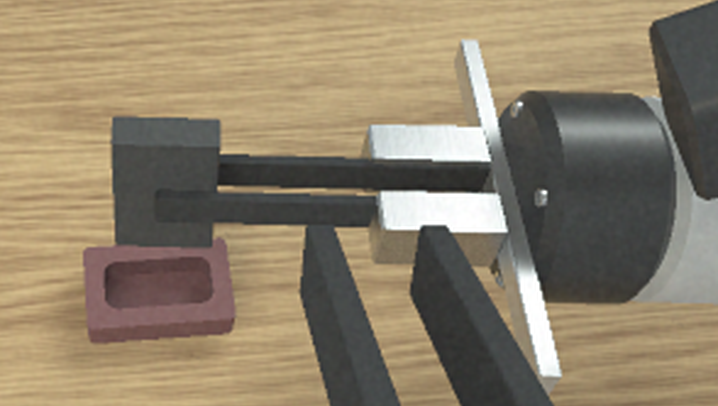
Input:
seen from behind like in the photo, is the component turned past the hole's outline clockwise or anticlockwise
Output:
clockwise
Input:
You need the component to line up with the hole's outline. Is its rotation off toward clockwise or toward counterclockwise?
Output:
It's off toward clockwise.
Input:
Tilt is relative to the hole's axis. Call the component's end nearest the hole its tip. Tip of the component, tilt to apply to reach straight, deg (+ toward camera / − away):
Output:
-8°
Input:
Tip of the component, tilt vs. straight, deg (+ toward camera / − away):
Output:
8°
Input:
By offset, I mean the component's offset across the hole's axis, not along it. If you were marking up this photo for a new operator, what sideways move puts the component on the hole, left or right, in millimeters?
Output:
Left, 1 mm
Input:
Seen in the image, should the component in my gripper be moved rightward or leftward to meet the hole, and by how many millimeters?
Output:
Leftward, 1 mm
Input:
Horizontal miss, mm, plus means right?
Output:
1 mm
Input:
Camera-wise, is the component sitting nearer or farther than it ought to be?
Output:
nearer
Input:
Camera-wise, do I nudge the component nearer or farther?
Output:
farther
